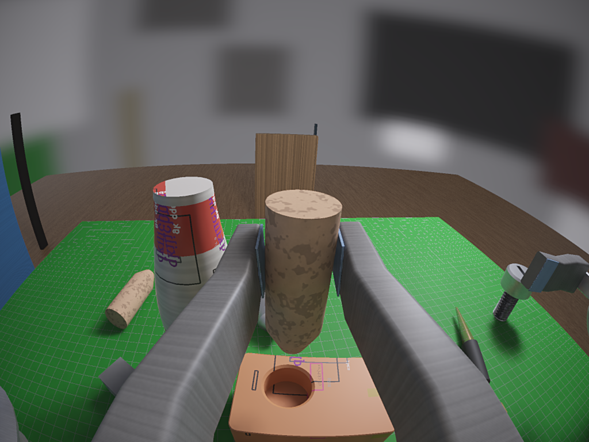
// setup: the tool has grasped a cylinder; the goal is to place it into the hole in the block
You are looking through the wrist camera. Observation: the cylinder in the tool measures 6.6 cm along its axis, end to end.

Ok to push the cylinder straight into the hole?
Yes. It's lined up and straight, so guide it straight in.
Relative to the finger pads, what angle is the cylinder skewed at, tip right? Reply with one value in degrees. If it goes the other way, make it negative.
-5
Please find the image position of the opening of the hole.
[288, 385]
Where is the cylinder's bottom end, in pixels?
[292, 343]
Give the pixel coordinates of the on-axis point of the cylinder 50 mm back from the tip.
[300, 248]
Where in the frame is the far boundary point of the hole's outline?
[289, 366]
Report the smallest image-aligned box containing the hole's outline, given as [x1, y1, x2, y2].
[263, 366, 312, 406]
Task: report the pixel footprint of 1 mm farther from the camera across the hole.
1.5
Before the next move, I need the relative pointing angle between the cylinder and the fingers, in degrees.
93°
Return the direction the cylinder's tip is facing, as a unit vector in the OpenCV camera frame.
[-0.06, 0.90, 0.43]
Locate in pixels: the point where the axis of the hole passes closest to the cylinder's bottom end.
[291, 343]
